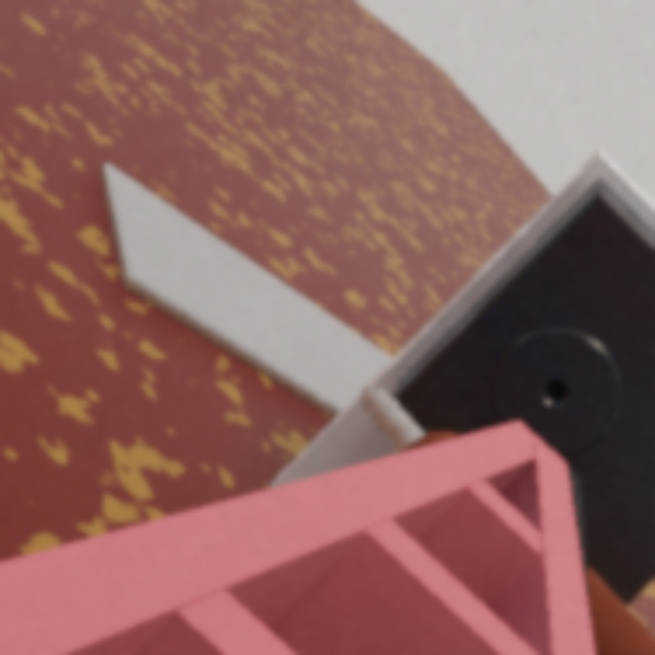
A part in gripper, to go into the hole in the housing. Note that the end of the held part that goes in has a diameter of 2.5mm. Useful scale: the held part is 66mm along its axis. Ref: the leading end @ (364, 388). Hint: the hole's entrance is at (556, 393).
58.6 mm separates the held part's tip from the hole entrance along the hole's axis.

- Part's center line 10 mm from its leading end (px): (393, 422)
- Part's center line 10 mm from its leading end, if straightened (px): (345, 417)
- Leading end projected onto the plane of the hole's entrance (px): (435, 278)
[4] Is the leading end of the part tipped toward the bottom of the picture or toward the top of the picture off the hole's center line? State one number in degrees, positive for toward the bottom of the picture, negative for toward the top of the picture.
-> -4
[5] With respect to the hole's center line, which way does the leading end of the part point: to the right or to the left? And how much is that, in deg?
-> 23 deg left
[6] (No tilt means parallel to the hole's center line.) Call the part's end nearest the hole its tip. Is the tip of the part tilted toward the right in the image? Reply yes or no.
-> no
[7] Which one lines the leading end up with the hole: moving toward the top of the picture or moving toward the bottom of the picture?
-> Down
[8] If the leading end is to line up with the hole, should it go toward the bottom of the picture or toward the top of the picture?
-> Down
